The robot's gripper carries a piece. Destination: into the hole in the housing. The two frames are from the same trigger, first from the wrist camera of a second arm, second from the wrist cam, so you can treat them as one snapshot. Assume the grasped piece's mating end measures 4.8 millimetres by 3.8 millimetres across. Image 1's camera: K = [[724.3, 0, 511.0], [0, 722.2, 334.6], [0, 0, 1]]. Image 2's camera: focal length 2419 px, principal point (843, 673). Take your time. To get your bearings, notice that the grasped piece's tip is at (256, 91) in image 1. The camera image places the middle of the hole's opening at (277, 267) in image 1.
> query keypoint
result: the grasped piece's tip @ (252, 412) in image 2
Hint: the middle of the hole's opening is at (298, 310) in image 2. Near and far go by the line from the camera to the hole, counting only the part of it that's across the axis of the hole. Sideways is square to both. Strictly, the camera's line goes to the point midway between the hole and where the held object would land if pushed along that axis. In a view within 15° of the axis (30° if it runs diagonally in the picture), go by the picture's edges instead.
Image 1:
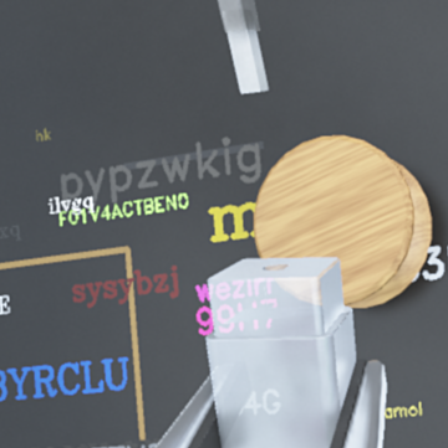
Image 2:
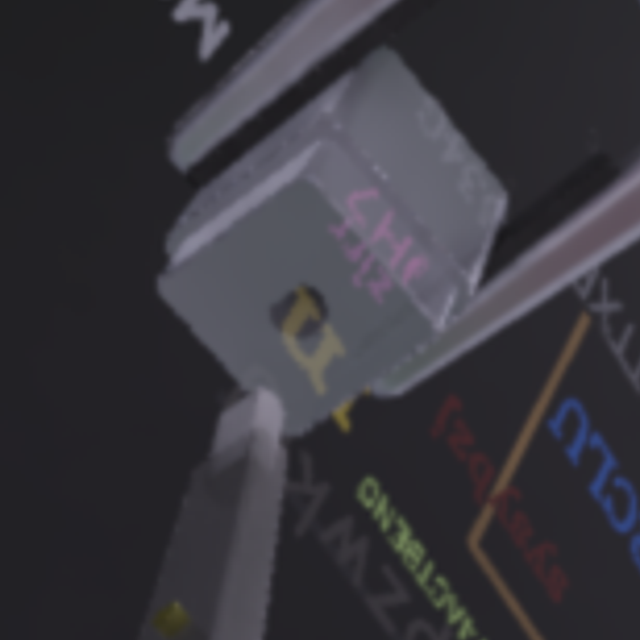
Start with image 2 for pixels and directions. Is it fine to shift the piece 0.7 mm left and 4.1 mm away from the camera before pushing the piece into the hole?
Not yet. Tilt the piece's rear end 6.3° left, pivoting on its leading end. Then make that move, and push it straight in.
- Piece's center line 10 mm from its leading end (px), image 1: (241, 25)
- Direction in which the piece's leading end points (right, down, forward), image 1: [0.10, 0.93, 0.36]
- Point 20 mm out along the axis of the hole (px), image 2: (250, 399)
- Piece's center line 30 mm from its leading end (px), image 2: (208, 602)
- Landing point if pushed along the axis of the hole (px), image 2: (324, 277)
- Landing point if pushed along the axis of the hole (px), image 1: (276, 271)
